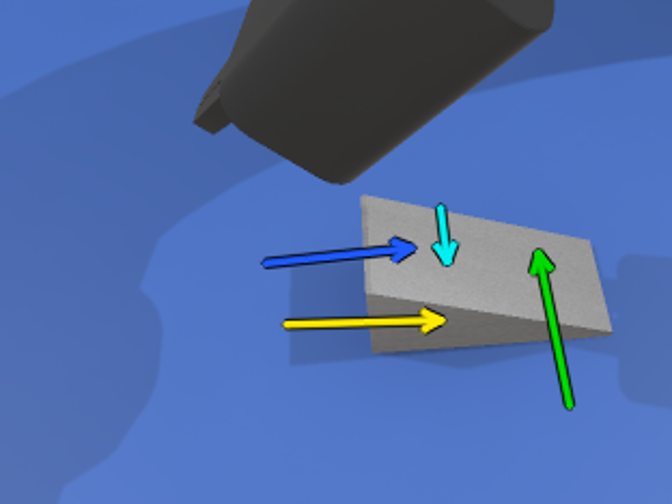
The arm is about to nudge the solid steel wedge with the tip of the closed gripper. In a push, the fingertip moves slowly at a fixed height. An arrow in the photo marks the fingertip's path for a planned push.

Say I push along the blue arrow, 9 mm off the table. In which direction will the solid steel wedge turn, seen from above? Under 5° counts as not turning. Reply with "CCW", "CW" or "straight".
CW
